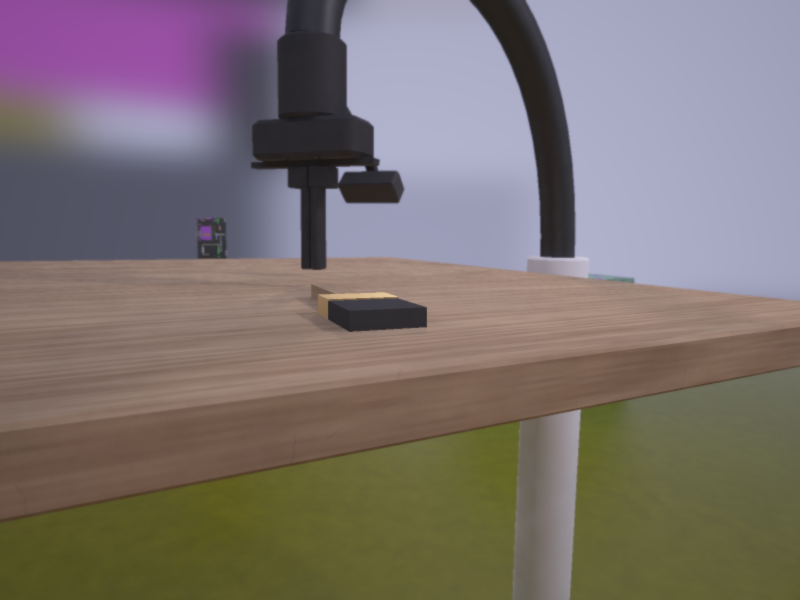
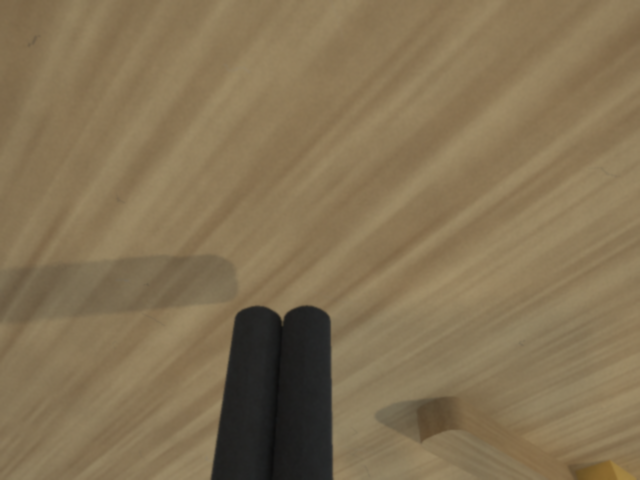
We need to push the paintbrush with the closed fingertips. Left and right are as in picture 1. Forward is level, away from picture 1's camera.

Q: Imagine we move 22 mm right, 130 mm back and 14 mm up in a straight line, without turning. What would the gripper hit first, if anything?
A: Nothing
